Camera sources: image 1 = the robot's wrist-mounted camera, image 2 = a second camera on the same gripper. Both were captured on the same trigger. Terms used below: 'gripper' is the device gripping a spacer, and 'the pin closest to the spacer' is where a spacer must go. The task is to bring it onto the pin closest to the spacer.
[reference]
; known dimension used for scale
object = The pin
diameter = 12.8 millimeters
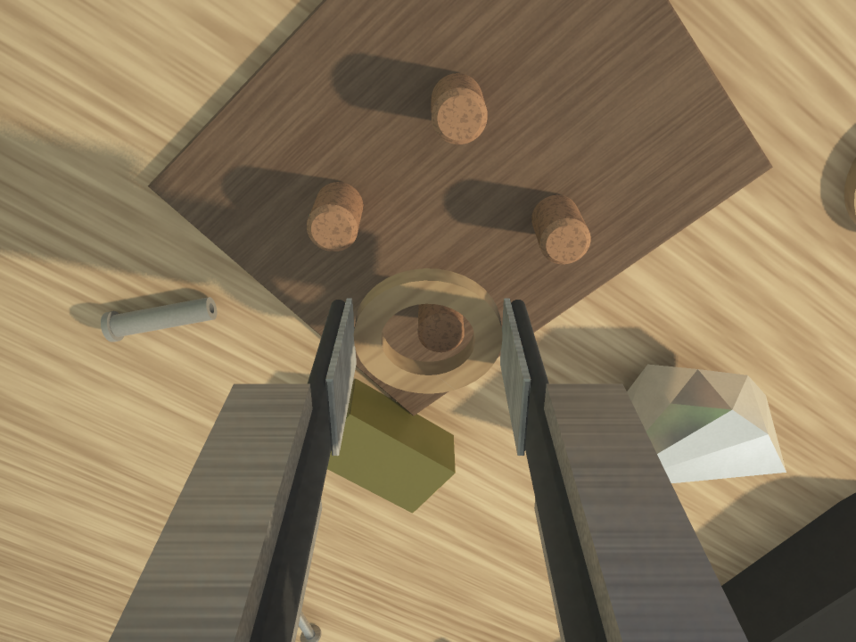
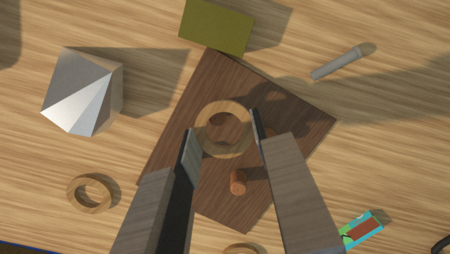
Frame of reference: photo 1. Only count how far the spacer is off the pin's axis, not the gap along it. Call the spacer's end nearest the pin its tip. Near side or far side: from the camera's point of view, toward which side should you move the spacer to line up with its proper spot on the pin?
Far side
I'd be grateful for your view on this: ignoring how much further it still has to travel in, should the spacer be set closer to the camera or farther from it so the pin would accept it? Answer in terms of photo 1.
farther
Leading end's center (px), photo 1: [428, 327]
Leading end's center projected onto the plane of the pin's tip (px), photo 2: [224, 124]
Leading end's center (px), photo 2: [224, 128]
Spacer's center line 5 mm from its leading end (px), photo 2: [224, 130]
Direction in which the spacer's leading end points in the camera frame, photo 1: [0.00, -0.63, 0.78]
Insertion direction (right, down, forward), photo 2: [0.02, -0.39, 0.92]
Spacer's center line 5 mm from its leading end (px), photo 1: [428, 340]
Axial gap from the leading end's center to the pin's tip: 5.7 mm
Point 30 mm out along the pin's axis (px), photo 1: [443, 405]
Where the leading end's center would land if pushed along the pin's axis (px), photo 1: [428, 316]
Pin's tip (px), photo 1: [441, 335]
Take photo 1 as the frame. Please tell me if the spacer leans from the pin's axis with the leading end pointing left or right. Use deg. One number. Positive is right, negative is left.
0
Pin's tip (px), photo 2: [216, 118]
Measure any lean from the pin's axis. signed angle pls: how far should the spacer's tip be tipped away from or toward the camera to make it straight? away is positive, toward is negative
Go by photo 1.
+7°
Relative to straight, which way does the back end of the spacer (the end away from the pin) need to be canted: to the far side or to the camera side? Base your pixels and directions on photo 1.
Camera side
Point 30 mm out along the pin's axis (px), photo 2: [213, 137]
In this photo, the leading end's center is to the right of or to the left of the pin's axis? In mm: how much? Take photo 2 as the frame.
Right, 5.8 mm
